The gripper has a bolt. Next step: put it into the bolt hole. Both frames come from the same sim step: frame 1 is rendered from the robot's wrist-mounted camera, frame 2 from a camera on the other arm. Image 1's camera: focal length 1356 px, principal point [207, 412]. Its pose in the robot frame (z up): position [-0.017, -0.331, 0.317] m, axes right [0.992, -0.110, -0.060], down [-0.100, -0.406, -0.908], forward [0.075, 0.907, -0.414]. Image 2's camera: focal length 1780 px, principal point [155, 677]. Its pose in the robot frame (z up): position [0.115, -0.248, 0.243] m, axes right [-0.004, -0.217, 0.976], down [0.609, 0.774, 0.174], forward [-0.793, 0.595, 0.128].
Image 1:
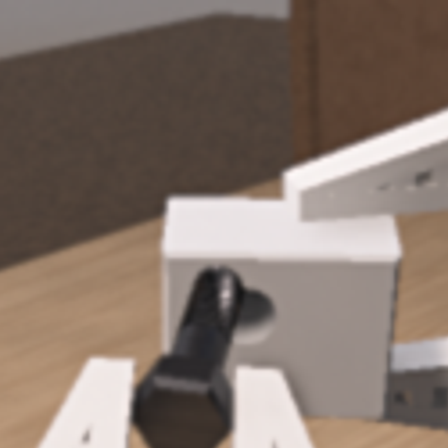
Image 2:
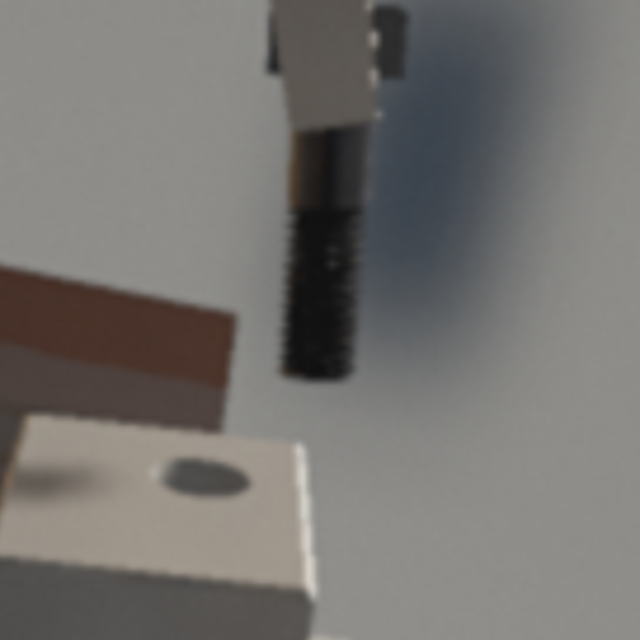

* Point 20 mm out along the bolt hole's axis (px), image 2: [233, 212]
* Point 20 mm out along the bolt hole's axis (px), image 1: [244, 403]
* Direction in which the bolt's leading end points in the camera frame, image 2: [-0.03, 0.93, 0.37]
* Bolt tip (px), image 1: [219, 287]
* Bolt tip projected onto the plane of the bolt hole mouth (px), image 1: [220, 257]

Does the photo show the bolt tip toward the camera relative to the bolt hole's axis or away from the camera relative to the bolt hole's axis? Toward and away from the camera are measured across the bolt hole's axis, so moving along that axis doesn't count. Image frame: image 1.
Toward
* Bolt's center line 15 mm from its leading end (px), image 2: [329, 166]
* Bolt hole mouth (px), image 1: [245, 316]
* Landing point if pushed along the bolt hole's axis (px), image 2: [301, 473]
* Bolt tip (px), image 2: [316, 375]
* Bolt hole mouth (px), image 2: [201, 477]

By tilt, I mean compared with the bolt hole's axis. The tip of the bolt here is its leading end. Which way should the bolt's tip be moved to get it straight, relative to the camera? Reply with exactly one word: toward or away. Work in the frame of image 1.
away

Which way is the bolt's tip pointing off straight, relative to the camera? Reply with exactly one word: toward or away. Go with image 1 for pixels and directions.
toward
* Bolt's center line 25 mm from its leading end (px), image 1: [180, 418]

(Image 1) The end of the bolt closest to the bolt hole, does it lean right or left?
It leans right.

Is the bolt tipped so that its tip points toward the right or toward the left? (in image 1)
Its tip points toward the right.

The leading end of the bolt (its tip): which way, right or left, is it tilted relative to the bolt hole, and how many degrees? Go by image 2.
Right, 5°

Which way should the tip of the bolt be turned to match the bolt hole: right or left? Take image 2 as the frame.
Left

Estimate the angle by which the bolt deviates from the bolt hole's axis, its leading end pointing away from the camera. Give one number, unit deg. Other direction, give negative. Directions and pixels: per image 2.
-7
